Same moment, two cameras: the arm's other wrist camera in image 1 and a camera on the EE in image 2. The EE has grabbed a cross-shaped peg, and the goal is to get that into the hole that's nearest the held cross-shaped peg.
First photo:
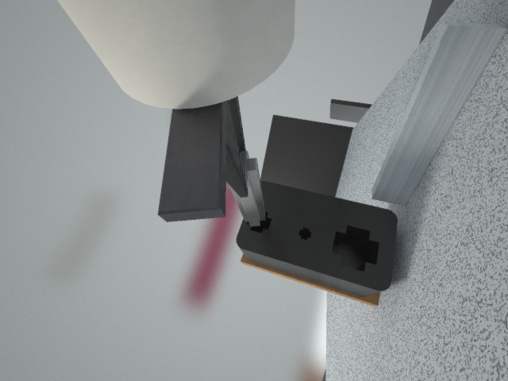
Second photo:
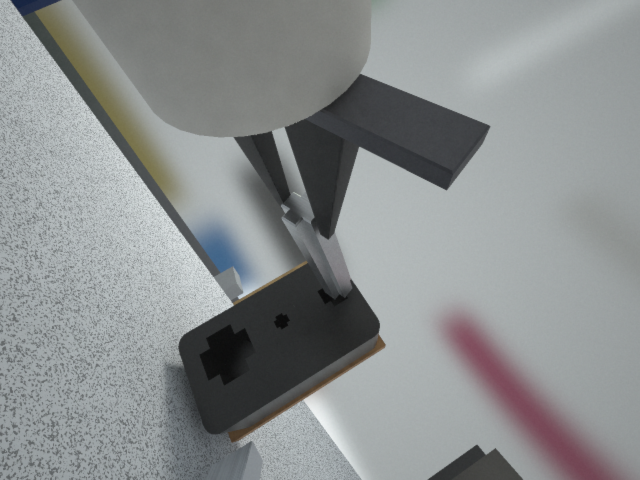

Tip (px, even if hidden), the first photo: [255, 216]
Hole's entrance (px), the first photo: [259, 221]
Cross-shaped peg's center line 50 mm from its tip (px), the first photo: [250, 199]
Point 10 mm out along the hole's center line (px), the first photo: [258, 217]
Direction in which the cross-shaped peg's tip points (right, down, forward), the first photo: [0.09, 0.36, 0.93]
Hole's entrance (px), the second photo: [333, 290]
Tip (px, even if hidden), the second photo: [338, 286]
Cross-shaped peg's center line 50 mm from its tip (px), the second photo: [325, 258]
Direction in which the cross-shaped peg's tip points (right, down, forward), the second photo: [0.21, 0.46, 0.86]
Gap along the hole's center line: 7.0 mm
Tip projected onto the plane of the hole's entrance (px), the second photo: [339, 288]
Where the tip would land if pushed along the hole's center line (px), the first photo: [255, 218]
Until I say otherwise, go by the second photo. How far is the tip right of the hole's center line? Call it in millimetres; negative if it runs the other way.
+4.4
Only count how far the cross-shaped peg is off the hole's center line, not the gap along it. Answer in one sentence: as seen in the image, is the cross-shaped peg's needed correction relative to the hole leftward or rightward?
Its needed correction is leftward.
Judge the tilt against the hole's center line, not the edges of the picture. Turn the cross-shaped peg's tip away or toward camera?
away
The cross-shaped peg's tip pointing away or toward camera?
toward
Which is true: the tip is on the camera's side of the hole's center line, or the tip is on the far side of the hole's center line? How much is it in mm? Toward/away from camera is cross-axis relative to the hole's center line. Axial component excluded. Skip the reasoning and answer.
0.0 mm
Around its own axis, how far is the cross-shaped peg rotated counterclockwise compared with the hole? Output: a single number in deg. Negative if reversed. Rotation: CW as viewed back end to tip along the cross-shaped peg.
+21
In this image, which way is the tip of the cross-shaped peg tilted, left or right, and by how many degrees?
Right, 5 degrees
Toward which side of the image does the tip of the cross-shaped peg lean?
Right
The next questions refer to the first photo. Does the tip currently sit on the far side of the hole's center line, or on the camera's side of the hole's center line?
Far side
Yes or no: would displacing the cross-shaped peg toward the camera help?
Yes
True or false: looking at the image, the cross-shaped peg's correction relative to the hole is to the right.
True
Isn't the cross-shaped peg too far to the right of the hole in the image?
No
